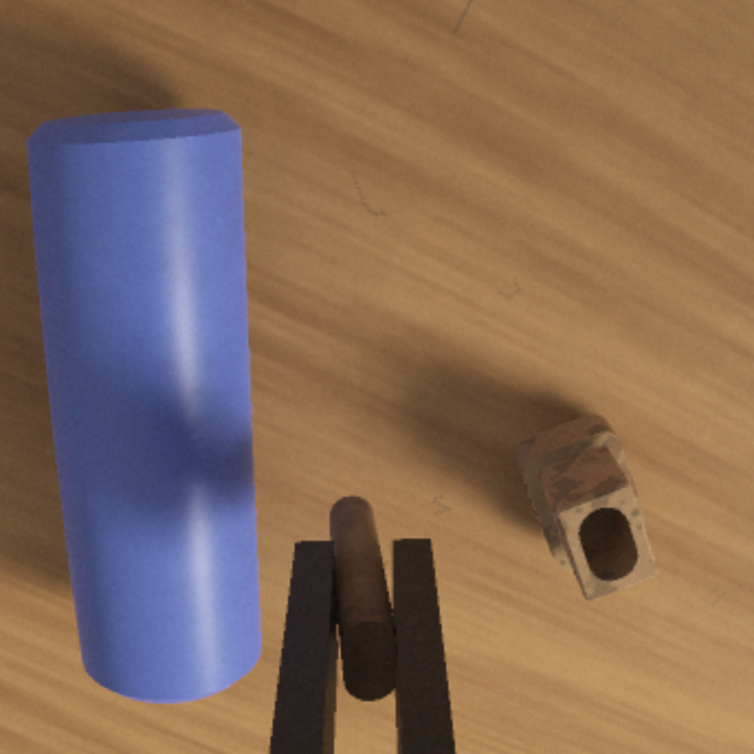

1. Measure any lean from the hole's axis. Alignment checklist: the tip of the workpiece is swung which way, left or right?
left

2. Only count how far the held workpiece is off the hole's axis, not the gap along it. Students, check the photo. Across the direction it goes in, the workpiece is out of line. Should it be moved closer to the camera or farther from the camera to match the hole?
Farther

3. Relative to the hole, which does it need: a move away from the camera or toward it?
away

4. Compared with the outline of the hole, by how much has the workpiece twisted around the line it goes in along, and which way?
Clockwise, 20.7°.

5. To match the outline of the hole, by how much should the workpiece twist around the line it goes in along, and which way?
Anticlockwise, 20.7°.

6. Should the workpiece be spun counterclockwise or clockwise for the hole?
Counterclockwise

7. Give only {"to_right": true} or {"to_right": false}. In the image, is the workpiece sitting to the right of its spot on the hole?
{"to_right": false}

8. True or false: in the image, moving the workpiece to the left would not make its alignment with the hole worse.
False
